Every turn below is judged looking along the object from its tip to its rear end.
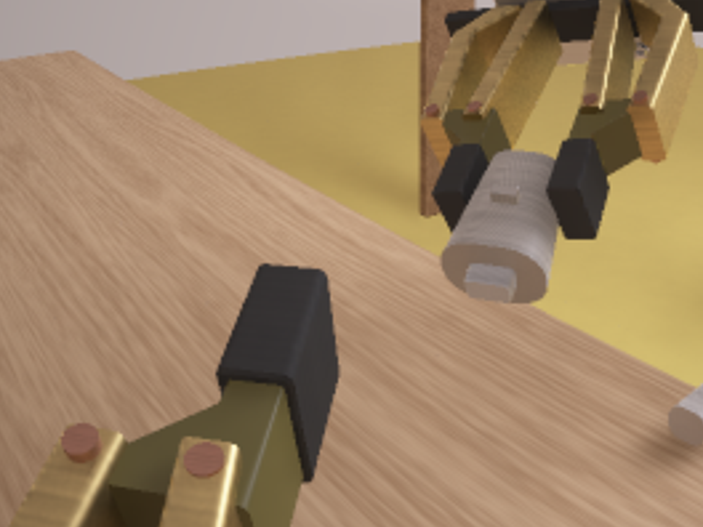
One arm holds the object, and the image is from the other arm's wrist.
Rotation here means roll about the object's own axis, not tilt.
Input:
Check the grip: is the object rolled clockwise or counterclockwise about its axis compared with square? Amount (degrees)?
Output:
Clockwise, 12 degrees
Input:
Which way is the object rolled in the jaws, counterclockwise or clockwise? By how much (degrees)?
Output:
Clockwise, 12 degrees
